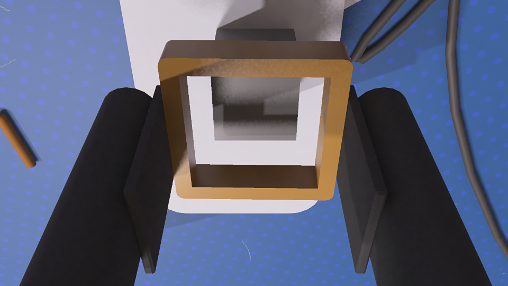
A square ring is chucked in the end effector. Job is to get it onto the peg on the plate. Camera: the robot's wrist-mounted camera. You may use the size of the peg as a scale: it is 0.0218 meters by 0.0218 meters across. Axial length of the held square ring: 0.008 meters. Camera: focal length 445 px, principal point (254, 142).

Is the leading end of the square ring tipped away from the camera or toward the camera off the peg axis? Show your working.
Leading end at (255, 115)
10 mm back along its center line: (254, 143)
If it were straight, that would be at (255, 141)
The difference has a component of 1.6 px away from the camera
At about 3.94 px/mm, that's 1.6 / 3.94 = 0.4 mm
Its tail end leans asin(0.4 / 10) = 2° that way, so its leading end points toward the camera
So: toward

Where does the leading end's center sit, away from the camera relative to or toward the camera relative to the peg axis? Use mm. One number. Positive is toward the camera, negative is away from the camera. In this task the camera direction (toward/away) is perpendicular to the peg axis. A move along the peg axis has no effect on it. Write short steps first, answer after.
Leading end at (255, 115), peg at (255, 105)
Gap along the axis ≈ 12.2 mm
Pushed straight on, it lands at (255, 89)
Its miss has a component of 16.1 px toward the camera
Scale that way ≈ 3.5 px/mm
Offset = 16.1 / 3.5 = 4.6 mm
So: 4.6

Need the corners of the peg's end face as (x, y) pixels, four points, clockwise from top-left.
(209, 66), (301, 66), (296, 140), (214, 140)

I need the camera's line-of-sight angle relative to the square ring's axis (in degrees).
35°

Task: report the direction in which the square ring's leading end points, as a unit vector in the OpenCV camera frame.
[0.02, -0.62, 0.79]

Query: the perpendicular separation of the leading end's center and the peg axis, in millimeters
4.6 mm
